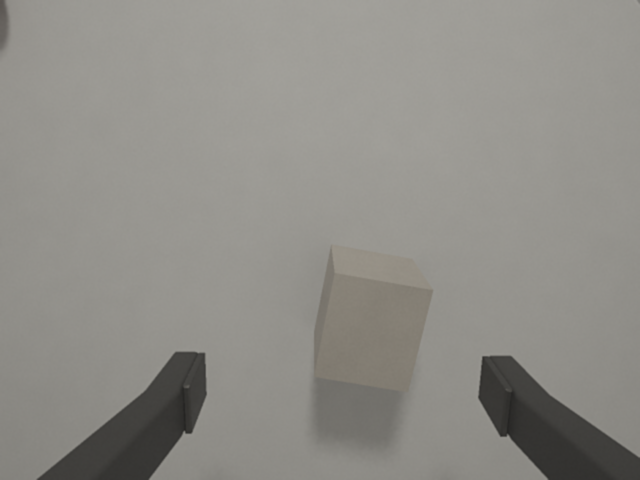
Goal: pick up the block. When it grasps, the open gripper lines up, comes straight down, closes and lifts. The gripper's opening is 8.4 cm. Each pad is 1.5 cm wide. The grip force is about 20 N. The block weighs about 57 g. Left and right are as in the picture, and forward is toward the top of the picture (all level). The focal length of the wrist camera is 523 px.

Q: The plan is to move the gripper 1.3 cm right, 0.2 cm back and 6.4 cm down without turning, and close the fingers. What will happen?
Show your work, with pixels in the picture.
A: Open fingertips: (266, 305) and (463, 307)
Their height above the table: 1.1 cm
Way in: clear.
The fingers overlap it by 3.1 cm from their tips.
Width at the pads: 3.8 cm
Once gripped, the pads press on it about 10° from head-on.
Weight: about 57 g
Center of mass: (366, 313), 0.1 cm horizontally from the middle of where it's gripped
The pads can hold that.
Answer: It's held firmly, and lifts cleanly.
